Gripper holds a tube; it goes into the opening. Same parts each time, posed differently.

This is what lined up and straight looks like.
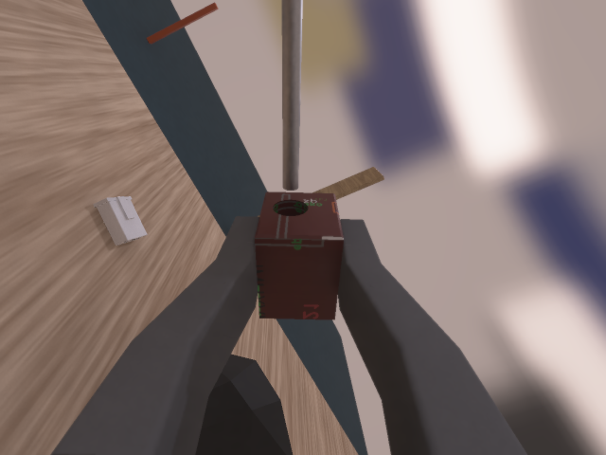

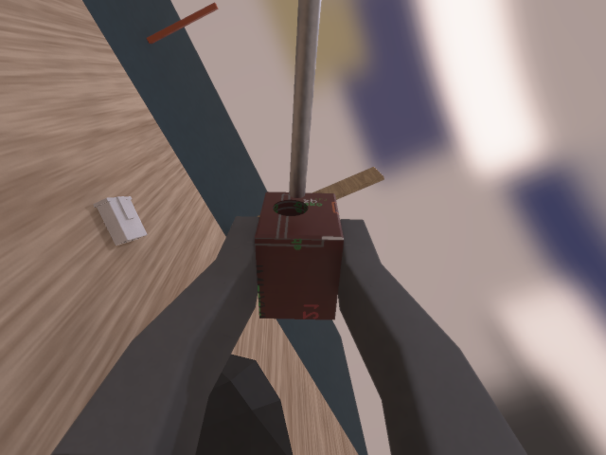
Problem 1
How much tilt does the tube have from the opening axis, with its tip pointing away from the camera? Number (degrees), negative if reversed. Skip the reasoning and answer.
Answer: 6

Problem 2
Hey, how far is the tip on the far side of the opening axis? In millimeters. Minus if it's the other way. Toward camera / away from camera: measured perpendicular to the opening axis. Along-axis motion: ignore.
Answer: -3.6

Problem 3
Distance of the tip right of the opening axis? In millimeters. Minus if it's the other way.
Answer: 2.2
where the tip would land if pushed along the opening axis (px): [296, 212]
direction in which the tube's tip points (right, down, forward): [-0.07, 0.80, 0.60]
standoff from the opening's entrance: 7.1 mm

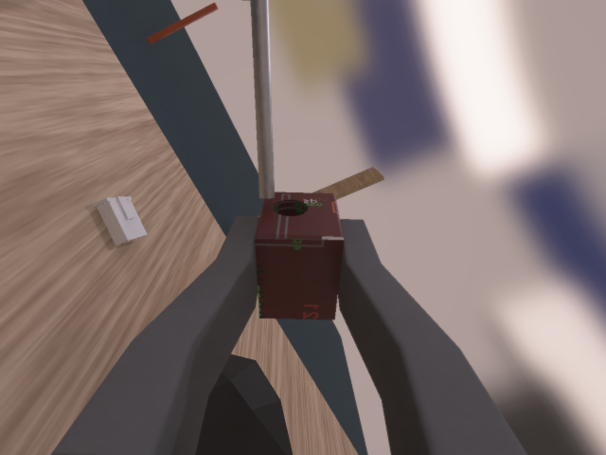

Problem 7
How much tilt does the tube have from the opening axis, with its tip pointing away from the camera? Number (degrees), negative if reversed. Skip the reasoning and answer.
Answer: -17

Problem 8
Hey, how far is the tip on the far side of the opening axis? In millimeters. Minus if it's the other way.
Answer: 1.2

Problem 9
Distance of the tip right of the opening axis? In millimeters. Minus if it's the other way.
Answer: -8.4
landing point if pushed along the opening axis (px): [267, 206]
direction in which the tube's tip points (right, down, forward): [0.01, 0.97, 0.24]
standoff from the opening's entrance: 3.6 mm

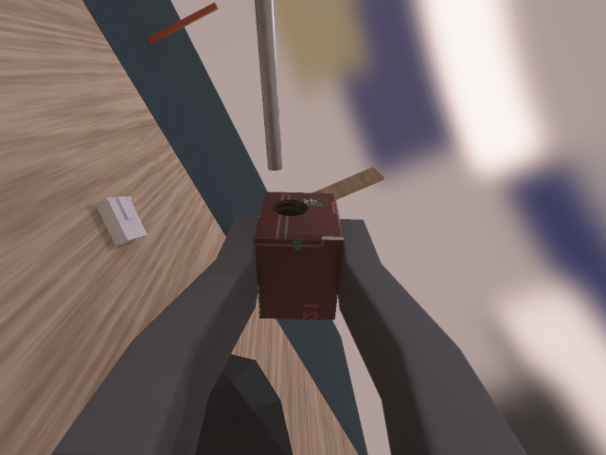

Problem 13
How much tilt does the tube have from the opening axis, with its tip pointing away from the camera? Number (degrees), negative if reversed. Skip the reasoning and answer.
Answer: -2

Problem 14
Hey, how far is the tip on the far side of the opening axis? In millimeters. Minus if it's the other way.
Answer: 12.2

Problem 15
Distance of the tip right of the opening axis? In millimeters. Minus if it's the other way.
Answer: -5.6
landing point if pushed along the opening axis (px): [275, 193]
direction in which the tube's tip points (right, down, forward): [0.02, 0.87, 0.48]
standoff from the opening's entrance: 10.3 mm

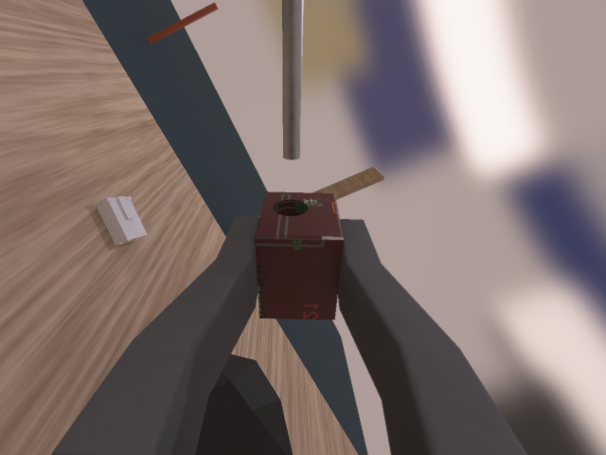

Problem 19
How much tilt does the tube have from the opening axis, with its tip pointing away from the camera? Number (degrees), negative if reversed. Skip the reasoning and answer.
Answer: 0

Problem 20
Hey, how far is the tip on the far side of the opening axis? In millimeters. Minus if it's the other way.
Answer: -1.8

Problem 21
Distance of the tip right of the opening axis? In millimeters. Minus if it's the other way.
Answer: 0.2
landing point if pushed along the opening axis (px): [291, 209]
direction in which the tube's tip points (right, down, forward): [-0.03, 0.86, 0.52]
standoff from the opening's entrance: 19.5 mm

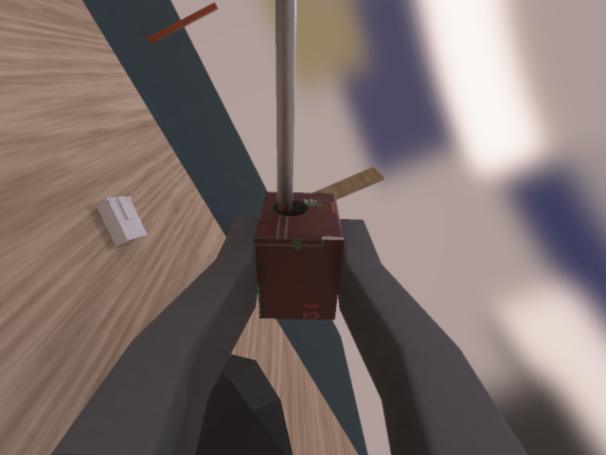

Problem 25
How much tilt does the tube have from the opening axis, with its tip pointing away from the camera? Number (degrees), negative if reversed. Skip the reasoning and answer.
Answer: 0

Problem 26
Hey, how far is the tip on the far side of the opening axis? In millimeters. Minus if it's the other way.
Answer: -1.2

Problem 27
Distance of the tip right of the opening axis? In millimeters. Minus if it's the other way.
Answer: -2.0
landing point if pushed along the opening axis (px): [284, 209]
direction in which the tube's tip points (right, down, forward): [-0.03, 0.86, 0.51]
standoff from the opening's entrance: 0.2 mm

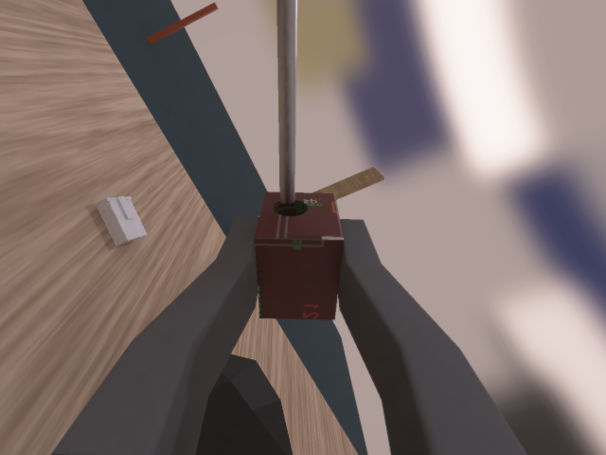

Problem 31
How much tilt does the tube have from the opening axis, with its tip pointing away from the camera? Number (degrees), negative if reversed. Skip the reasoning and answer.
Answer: 0

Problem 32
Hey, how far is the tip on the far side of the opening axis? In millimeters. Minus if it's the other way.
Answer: 2.2

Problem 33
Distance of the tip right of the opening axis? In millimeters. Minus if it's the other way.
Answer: -1.2
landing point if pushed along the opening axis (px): [287, 204]
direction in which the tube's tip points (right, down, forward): [-0.02, 0.86, 0.51]
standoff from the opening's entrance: 1.8 mm

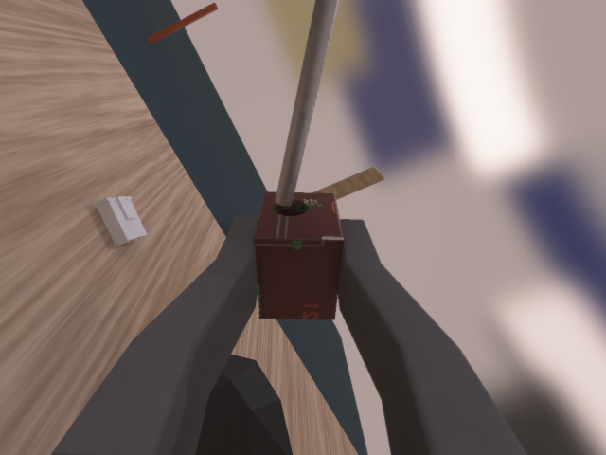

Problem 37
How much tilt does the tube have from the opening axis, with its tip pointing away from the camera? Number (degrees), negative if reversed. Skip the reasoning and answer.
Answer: -2

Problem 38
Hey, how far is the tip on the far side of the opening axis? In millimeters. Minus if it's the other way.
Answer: -11.5

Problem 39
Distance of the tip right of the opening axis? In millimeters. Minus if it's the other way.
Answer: -2.3
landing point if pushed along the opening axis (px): [283, 223]
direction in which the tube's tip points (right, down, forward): [-0.22, 0.86, 0.47]
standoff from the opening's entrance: 7.9 mm
